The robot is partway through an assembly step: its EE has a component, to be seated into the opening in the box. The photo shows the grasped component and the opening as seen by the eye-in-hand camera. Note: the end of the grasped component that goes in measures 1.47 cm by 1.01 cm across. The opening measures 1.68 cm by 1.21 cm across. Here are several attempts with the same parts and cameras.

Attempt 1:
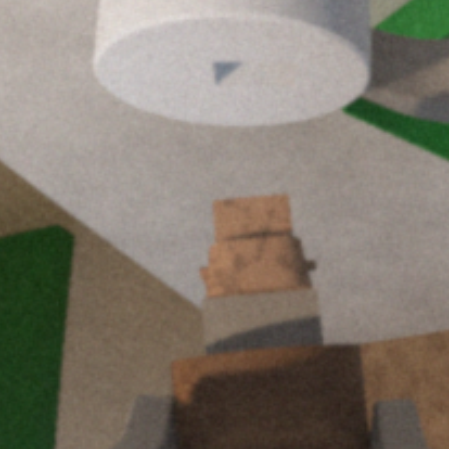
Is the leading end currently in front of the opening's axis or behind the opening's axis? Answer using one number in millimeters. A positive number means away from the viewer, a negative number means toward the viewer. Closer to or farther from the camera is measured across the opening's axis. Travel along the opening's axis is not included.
-0.2

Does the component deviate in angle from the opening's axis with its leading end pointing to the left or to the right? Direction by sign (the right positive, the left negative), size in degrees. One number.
-6

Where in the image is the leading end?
[251, 203]

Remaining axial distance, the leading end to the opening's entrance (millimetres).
27.5 mm

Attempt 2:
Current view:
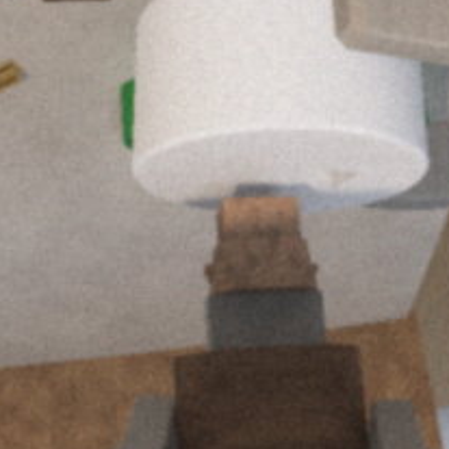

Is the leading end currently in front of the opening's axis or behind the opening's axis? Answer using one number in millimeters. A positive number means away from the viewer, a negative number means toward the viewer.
2.2

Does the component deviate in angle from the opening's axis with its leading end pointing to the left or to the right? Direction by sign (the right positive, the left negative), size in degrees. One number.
-3

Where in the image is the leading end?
[256, 204]

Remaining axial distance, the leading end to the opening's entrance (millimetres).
4.7 mm

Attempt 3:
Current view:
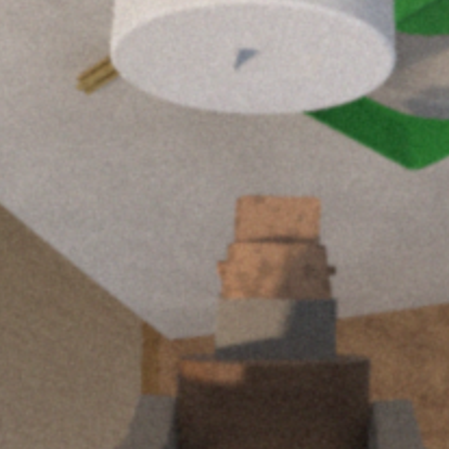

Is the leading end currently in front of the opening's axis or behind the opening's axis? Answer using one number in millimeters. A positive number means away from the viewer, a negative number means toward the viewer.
-3.9

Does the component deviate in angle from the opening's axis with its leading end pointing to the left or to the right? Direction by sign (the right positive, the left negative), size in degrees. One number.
0

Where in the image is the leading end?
[276, 198]

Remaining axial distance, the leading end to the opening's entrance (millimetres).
29.0 mm

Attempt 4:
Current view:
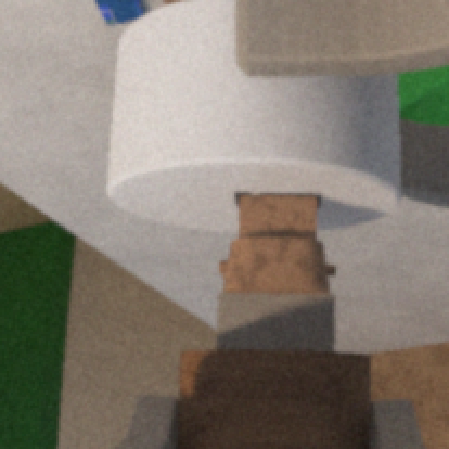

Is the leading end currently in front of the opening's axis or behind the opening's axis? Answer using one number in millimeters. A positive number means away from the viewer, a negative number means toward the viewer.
0.0

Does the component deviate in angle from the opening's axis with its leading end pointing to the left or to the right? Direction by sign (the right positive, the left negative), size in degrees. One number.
0

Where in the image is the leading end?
[278, 201]

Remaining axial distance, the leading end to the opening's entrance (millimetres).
0.1 mm

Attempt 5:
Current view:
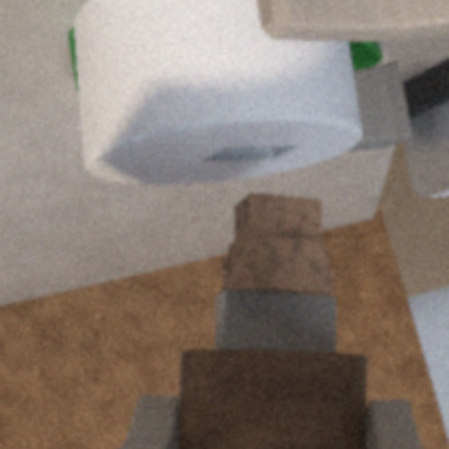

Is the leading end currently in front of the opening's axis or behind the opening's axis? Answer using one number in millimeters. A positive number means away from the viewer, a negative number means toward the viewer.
-9.3

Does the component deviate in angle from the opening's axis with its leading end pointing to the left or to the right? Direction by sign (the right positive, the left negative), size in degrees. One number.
8

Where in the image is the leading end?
[278, 201]

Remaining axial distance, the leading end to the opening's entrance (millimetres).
12.1 mm

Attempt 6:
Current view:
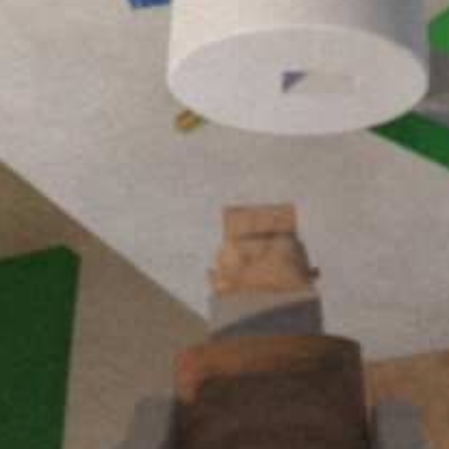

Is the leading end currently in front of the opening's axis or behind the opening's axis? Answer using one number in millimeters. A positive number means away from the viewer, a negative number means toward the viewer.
-1.2

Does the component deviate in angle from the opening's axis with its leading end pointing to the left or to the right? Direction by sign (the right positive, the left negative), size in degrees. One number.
-5

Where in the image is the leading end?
[259, 215]

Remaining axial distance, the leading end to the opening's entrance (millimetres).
30.3 mm

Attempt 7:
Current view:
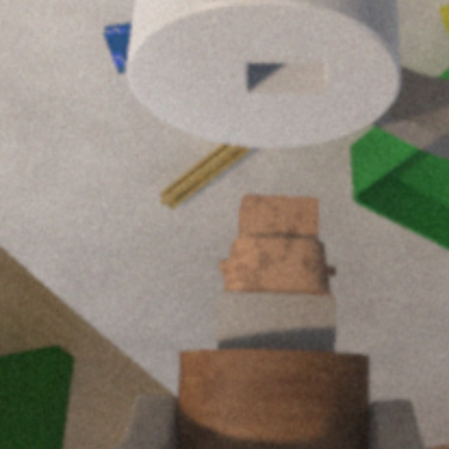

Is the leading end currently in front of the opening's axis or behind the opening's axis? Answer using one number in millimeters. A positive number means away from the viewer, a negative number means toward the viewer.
1.6

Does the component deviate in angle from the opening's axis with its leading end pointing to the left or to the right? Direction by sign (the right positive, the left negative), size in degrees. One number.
-1

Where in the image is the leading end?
[278, 201]

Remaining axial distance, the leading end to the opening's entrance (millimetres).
27.2 mm

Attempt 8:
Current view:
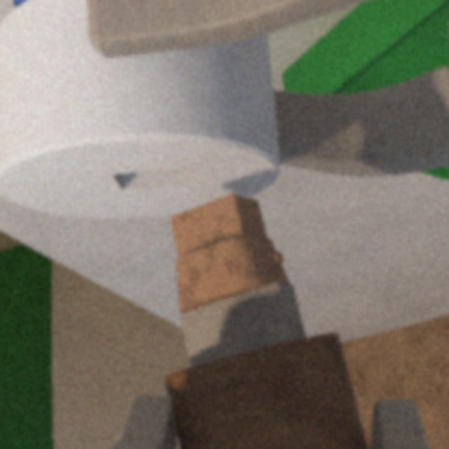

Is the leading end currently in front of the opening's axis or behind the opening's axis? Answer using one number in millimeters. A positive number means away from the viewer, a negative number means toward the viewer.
-1.1

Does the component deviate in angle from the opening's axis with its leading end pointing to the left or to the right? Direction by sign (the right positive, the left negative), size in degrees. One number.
-9

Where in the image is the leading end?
[213, 207]

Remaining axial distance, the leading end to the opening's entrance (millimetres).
6.7 mm
